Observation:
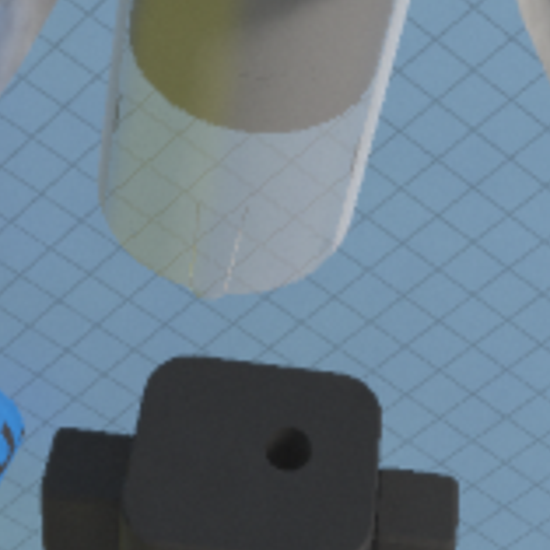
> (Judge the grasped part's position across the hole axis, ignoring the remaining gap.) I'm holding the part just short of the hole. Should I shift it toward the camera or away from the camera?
I should shift it away from the camera.
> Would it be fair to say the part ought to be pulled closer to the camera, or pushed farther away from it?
pushed
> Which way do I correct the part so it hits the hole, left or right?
right
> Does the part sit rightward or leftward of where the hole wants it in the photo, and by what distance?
Leftward, 8.2 mm
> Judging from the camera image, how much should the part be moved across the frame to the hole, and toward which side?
8.2 mm toward the right
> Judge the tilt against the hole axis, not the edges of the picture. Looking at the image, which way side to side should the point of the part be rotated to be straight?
Right
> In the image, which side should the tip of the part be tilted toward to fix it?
Right
